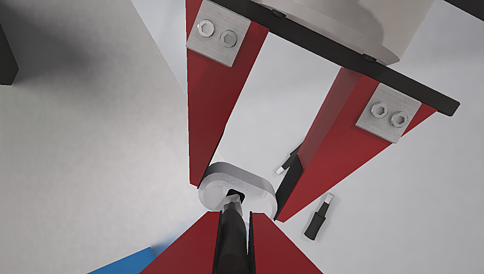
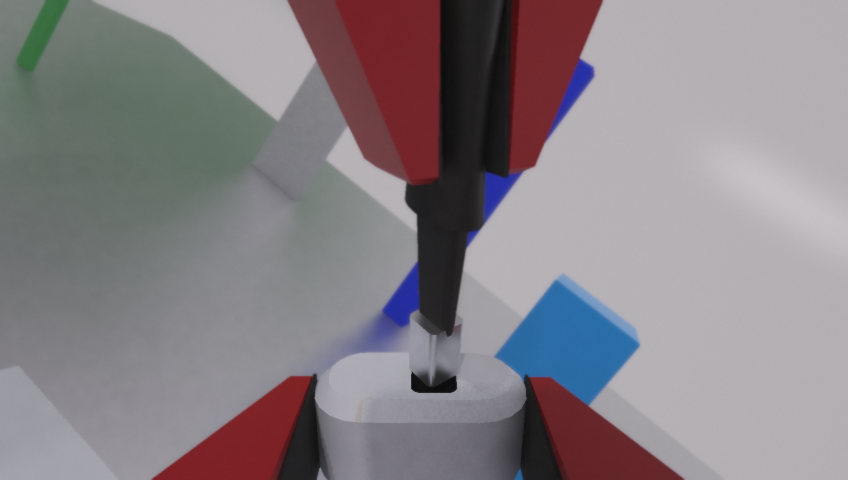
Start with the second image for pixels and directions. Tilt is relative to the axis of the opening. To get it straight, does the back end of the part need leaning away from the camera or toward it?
Away from the camera
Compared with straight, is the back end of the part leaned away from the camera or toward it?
Toward the camera
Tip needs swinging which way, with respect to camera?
Toward the camera.
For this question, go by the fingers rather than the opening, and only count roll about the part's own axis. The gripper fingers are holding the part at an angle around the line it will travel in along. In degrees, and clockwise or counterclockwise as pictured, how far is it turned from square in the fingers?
15 degrees, counterclockwise
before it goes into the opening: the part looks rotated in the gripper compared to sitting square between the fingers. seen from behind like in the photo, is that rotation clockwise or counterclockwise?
counterclockwise
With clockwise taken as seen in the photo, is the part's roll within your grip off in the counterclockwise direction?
Yes
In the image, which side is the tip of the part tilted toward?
Left
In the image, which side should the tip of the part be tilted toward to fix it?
Right
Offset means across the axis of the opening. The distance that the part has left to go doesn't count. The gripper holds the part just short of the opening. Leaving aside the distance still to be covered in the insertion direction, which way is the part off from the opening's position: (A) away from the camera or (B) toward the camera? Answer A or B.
A
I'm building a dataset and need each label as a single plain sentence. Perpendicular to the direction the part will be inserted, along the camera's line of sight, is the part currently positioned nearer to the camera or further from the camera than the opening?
It is positioned further from the camera.
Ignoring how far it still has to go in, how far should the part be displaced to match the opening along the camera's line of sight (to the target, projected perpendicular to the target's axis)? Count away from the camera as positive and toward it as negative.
-1.4 mm
